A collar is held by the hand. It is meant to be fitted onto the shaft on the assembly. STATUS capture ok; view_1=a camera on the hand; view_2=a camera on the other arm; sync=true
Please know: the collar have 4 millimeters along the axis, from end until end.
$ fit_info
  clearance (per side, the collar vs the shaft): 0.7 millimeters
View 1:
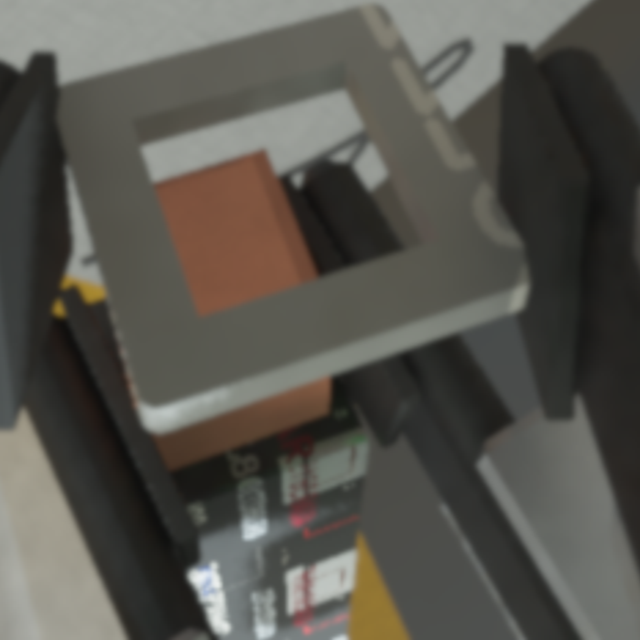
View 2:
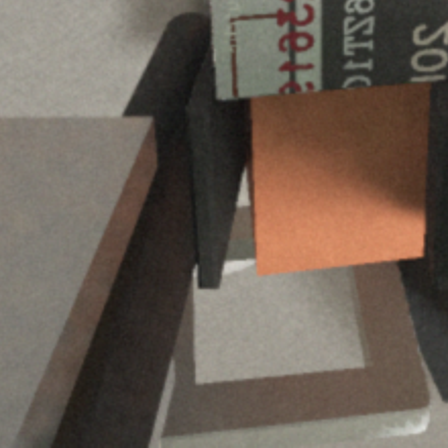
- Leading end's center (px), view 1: (279, 205)
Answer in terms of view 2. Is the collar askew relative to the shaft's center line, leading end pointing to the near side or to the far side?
Near side
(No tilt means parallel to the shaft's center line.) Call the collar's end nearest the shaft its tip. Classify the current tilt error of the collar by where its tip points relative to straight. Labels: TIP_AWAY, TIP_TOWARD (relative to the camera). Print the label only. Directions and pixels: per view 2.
TIP_TOWARD
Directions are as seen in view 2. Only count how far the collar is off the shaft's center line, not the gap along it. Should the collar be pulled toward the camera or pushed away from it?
pushed
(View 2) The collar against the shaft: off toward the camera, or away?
toward the camera
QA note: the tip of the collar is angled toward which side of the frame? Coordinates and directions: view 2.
Right
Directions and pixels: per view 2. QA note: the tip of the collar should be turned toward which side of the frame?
Left
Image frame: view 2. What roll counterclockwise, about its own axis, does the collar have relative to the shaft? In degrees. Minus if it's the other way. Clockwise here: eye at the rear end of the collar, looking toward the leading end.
1
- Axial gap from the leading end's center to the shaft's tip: 9 mm
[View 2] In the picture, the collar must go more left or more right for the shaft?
More right
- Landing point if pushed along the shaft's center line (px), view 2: (276, 245)
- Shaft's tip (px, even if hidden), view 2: (328, 220)
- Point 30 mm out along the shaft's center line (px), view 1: (174, 59)
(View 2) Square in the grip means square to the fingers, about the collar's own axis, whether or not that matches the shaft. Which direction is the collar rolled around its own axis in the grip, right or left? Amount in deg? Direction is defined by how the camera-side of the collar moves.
Left, 20 degrees
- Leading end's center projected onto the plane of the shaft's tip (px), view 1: (281, 255)
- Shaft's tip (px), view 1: (201, 247)
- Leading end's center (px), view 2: (277, 300)
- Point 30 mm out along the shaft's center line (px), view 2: (325, 381)
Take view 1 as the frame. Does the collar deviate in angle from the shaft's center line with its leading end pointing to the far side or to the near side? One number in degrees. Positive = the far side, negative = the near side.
-5
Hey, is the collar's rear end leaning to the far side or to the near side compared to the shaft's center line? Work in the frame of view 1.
Far side
